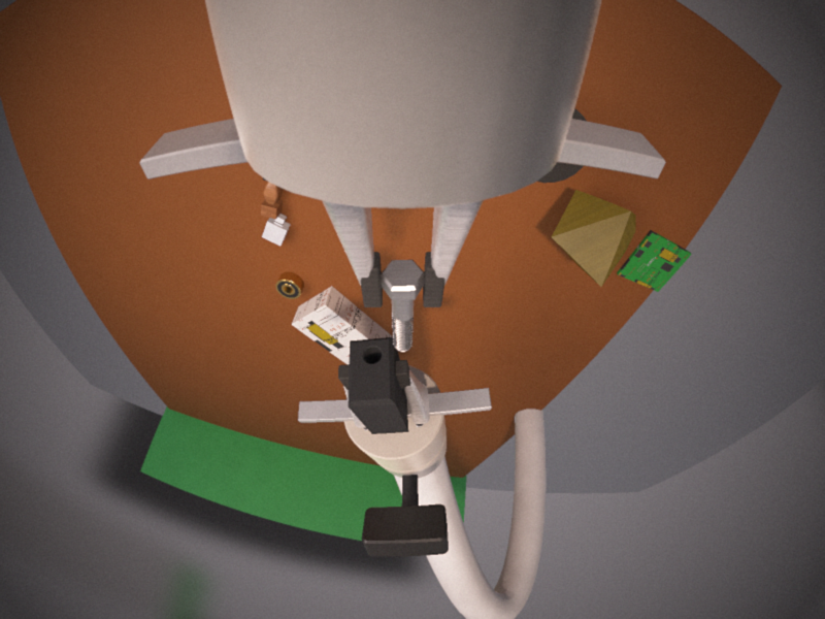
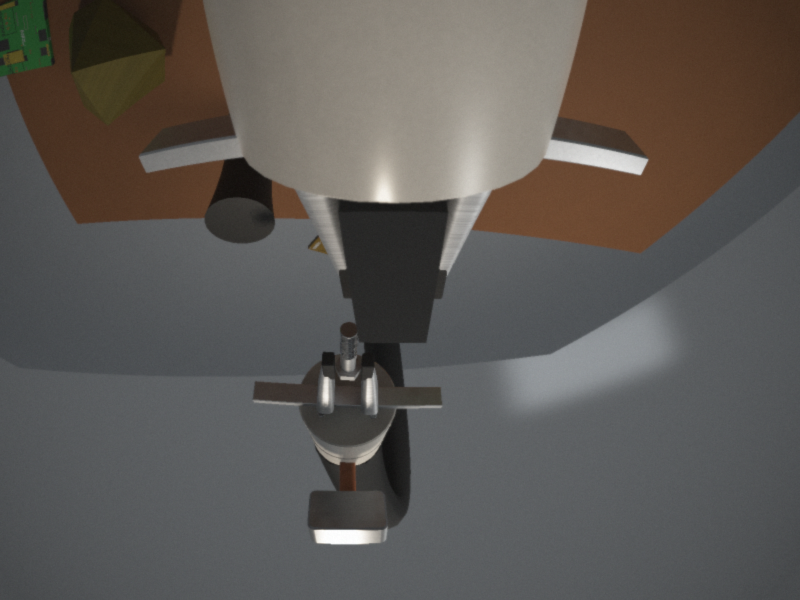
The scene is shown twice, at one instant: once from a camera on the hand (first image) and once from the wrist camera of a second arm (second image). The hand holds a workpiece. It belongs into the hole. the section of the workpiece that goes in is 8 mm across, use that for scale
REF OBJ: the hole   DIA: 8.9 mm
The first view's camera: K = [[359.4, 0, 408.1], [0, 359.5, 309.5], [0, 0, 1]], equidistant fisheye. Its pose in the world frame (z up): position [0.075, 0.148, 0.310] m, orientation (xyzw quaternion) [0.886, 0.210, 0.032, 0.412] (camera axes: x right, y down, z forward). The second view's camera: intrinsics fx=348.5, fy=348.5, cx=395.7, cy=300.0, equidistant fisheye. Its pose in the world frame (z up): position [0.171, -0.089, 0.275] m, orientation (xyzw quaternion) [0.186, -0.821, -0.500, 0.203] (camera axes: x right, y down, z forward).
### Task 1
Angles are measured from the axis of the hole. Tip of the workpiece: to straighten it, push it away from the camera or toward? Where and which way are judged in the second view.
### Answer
Away

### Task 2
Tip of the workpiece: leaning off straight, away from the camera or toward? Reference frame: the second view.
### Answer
Toward

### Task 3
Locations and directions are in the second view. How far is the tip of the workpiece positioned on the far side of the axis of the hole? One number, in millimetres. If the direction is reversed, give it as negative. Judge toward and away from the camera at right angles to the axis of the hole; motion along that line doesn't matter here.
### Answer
-4.5

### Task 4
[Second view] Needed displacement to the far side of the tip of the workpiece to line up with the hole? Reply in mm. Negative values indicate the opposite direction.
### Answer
4.5

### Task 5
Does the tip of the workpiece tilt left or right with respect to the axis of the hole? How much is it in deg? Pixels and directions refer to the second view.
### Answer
7° right
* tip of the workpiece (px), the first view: (402, 343)
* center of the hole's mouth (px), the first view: (372, 354)
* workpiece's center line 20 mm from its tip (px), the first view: (402, 317)
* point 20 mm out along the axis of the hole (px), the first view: (363, 334)
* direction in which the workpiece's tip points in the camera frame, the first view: [-0.01, 0.57, 0.82]
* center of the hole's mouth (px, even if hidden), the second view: (390, 285)
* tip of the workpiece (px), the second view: (349, 329)
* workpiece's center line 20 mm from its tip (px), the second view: (348, 349)
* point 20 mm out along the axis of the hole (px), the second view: (390, 314)
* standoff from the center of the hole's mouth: 21.3 mm
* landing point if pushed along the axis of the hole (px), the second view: (343, 300)
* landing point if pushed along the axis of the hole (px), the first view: (408, 364)
